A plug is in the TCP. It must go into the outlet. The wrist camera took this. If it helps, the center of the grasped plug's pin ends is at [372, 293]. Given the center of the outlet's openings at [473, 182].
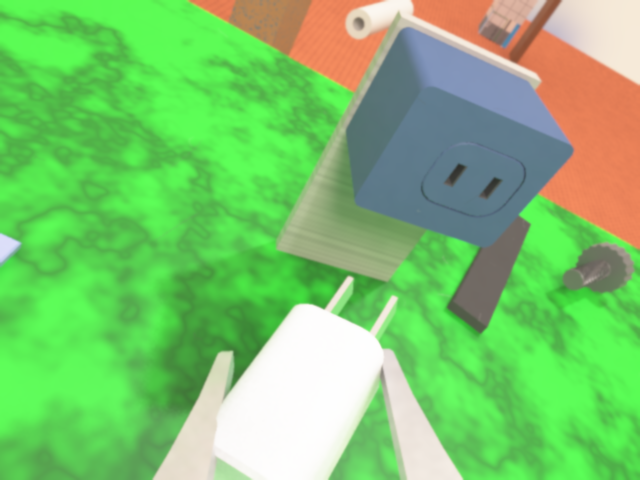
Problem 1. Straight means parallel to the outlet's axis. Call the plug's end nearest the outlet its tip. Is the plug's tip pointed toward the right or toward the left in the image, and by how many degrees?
Toward the right, 32°

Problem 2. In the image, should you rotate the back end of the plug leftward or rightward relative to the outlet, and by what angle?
Rightward, 32°

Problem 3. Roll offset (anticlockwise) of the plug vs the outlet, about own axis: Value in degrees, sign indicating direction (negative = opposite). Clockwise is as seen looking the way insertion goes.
23

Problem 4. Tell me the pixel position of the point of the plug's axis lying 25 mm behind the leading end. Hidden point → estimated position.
[325, 366]

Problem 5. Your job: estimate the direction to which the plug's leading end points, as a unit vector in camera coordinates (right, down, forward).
[0.50, -0.64, 0.59]

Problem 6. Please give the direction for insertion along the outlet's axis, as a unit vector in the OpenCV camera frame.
[-0.04, -0.68, 0.73]

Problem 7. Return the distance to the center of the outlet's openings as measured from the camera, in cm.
16.9 cm

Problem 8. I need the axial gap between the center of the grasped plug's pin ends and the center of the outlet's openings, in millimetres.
34

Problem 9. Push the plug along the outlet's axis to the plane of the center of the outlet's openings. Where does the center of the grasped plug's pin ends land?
[360, 209]

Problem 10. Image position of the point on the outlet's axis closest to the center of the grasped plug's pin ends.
[506, 264]

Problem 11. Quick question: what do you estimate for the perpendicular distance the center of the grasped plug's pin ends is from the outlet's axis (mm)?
35
